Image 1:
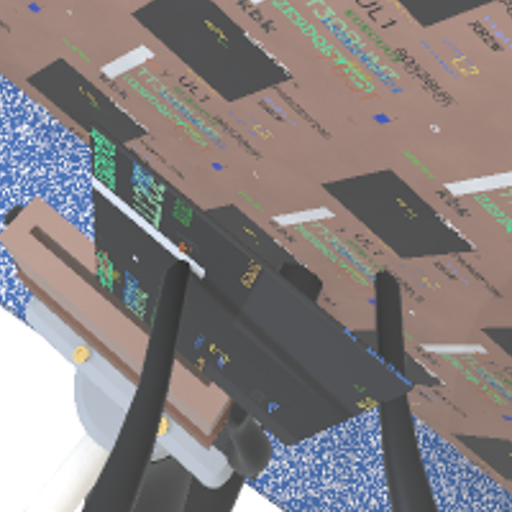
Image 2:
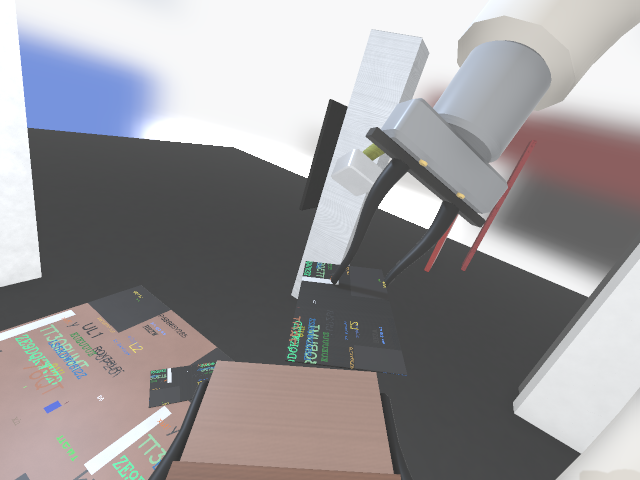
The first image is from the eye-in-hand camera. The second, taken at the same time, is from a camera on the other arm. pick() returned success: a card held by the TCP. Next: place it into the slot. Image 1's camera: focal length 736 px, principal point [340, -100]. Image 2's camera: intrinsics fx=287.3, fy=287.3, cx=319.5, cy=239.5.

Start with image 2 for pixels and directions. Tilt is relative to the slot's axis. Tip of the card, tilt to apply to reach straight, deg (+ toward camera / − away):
-4°
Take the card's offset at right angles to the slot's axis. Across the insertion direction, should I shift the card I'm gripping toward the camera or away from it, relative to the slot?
I should shift it toward the camera.
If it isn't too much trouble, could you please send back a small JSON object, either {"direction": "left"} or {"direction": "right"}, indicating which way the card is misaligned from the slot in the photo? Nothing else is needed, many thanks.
{"direction": "right"}
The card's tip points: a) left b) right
a
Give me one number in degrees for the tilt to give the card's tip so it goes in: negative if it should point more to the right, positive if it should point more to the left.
-3°
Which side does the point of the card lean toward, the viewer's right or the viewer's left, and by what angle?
The viewer's left, 3°
